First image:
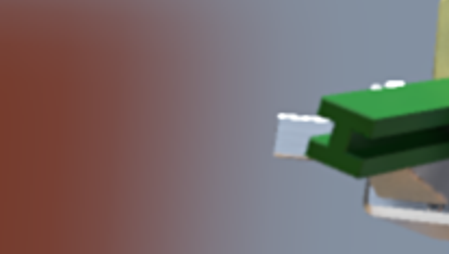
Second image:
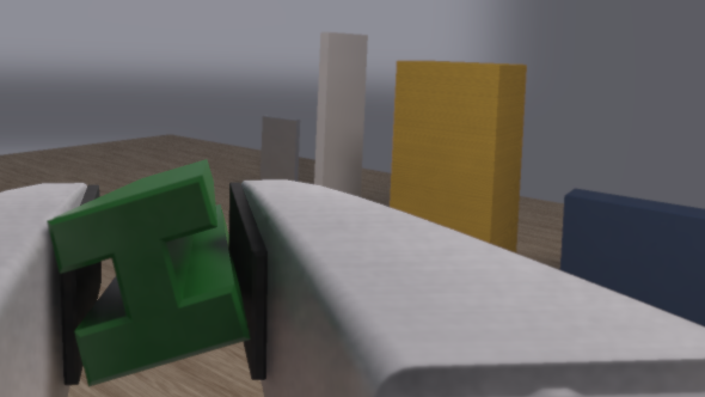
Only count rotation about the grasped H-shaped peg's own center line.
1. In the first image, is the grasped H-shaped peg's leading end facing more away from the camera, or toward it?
toward
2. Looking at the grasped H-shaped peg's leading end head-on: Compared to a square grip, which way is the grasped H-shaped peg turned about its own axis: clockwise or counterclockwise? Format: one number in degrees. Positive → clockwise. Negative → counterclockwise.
+15
